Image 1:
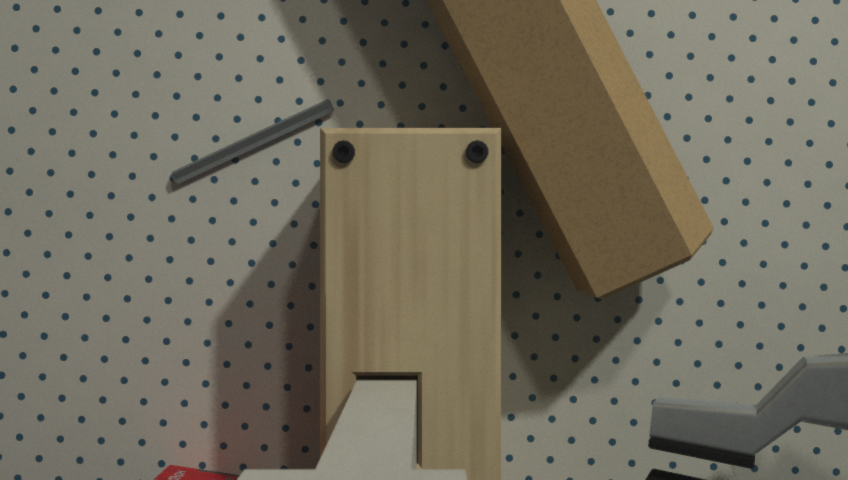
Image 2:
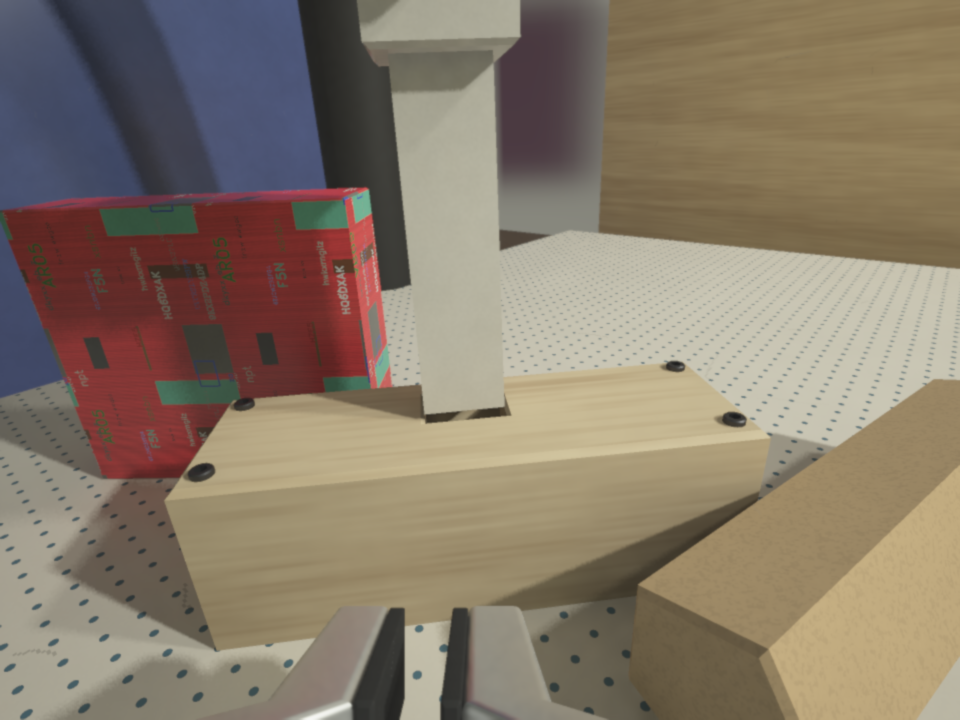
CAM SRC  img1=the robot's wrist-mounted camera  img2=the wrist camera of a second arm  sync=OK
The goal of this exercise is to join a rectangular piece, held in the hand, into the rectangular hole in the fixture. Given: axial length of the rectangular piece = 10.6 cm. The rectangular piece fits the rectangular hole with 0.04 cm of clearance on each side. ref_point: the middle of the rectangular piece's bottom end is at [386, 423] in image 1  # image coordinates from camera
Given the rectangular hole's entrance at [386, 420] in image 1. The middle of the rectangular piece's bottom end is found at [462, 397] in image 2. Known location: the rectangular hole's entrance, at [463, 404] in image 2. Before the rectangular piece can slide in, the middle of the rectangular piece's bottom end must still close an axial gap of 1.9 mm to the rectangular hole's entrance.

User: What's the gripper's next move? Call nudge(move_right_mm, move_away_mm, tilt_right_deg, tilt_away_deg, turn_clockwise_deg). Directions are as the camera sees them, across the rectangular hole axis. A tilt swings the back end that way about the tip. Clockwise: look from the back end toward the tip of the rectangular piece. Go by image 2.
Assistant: nudge(0.2, 0.1, 0, 0, 0)
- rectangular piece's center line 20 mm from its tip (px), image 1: [381, 450]
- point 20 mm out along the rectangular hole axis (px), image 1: [381, 445]
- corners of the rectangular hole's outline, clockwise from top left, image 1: [355, 376], [418, 376], [418, 465], [355, 465]
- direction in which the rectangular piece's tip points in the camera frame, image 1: [0.00, -0.01, 1.00]
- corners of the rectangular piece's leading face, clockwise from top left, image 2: [423, 389], [496, 382], [504, 406], [424, 414]
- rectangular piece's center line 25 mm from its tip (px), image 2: [456, 300]
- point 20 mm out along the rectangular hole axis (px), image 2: [459, 328]
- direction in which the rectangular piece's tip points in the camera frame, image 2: [0.04, 0.92, 0.40]
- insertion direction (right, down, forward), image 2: [0.04, 0.92, 0.40]
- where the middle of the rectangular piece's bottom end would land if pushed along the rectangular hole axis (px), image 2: [463, 404]
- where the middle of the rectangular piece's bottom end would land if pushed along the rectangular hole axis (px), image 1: [387, 421]
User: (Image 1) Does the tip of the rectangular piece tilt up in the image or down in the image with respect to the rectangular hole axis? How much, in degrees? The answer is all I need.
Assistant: 0.3° up
